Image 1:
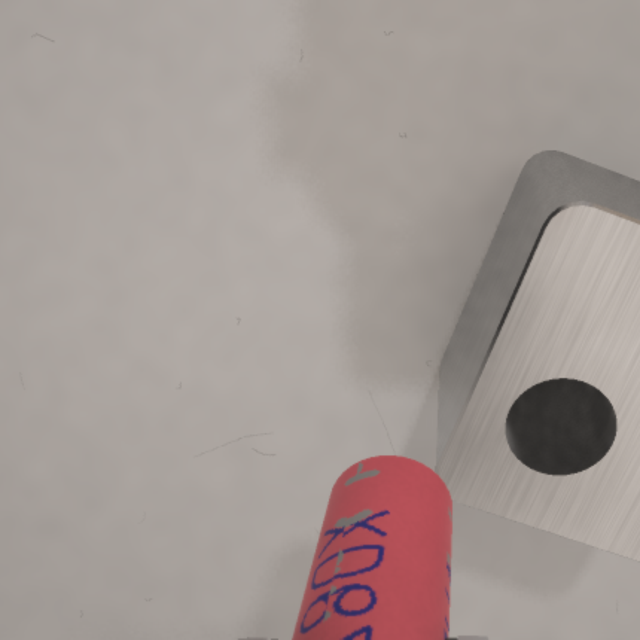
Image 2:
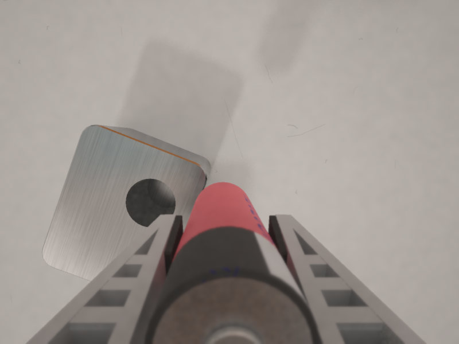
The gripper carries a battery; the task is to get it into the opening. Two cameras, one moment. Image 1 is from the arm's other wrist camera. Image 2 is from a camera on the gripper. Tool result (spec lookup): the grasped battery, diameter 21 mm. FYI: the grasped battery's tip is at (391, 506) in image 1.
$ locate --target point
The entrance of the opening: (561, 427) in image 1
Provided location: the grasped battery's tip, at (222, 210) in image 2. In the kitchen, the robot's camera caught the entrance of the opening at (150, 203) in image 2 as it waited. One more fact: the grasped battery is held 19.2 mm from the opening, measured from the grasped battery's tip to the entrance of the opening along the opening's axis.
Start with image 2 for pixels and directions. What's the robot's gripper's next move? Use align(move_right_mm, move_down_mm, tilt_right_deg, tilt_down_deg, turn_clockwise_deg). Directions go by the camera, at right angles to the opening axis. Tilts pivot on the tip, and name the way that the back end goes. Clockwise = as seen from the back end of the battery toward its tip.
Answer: align(-31.5, 1.9, -1, 1, 0)
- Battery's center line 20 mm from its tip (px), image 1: (376, 605)
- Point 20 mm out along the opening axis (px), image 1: (578, 498)
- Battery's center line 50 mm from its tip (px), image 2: (227, 274)
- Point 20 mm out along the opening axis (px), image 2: (136, 215)
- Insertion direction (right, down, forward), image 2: [-0.01, -0.11, 0.99]
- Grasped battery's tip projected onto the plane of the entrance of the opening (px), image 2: (222, 198)
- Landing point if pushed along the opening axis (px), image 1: (399, 437)
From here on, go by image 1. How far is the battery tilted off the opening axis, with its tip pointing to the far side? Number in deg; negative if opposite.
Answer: -1
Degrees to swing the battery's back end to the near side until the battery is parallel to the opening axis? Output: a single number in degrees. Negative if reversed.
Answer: 1
